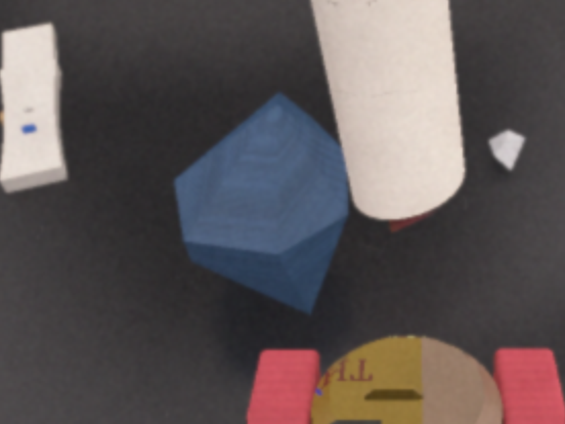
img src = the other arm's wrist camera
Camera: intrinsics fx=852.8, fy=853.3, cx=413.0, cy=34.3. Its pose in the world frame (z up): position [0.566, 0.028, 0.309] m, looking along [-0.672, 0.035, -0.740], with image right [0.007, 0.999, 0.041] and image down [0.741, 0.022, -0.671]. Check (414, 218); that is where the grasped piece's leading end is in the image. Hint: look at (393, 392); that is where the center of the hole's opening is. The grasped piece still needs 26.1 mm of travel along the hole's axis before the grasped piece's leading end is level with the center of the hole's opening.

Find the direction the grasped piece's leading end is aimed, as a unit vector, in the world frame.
[0.20, 0.14, -0.97]
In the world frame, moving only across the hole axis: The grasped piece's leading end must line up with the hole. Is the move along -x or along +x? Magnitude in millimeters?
+x, 1 mm
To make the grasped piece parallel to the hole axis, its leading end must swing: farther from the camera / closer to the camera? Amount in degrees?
closer, 14 degrees
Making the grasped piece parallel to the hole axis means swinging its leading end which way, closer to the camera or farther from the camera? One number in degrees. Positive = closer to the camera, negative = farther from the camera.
14
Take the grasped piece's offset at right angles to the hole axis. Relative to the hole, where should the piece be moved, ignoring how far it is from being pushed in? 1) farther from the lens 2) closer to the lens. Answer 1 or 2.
2
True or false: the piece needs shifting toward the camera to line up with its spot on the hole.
True
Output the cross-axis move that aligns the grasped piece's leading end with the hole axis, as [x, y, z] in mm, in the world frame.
[0.6, -2.7, 0.2]
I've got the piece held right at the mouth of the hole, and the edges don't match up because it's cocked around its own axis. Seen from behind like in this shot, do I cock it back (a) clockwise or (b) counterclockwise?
a
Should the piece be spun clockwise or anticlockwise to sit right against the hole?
clockwise
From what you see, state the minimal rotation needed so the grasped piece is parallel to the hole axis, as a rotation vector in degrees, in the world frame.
[-6, -14, -3]
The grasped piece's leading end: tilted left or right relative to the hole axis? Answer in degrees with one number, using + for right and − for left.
6
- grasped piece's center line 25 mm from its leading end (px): (389, 51)
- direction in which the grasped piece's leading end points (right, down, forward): [0.10, 0.80, 0.59]
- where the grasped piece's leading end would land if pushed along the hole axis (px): (414, 388)
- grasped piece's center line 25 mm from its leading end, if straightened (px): (415, 21)
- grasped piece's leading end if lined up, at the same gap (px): (391, 222)
